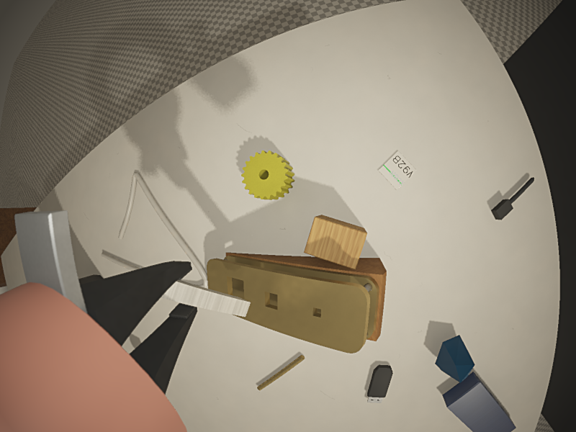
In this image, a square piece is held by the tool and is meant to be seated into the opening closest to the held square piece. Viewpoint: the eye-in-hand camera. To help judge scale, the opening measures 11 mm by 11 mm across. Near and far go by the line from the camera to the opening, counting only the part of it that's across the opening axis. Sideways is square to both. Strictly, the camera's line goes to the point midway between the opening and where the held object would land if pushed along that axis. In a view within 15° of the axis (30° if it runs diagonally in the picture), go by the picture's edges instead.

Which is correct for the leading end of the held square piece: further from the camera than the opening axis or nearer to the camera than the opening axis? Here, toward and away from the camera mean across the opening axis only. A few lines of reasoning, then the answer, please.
Tip at (243, 307), opening at (271, 300)
Gap along the axis ≈ 16.6 mm
Pushed straight in, it lands at (260, 300)
Its miss has a component of 9.9 px further from the camera
Scale that way ≈ 1.02 px/mm
Offset = 9.9 / 1.02 = 9.7 mm
=> Further

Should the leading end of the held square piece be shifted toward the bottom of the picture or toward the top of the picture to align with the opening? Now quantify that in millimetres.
Down, 3.2 mm

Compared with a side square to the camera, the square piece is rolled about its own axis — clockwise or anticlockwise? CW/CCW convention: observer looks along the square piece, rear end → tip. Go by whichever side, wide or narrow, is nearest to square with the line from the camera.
Clockwise

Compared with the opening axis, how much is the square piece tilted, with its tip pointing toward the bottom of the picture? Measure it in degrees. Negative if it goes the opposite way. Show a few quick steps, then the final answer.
Tip at (243, 307)
50 mm back along its center line: (178, 290)
If it were straight, that would be at (176, 331)
The difference has a component of 37.4 px toward the top of the picture
At about 1.9 px/mm, that's 37.4 / 1.9 = 19.7 mm
Its rear end leans asin(19.7 / 50) = 23° that way, so its tip points toward the bottom of the picture
=> 23
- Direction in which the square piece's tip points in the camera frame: [0.55, 0.41, 0.72]
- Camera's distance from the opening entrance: 17.3 cm
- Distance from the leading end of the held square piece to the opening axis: 10.3 mm
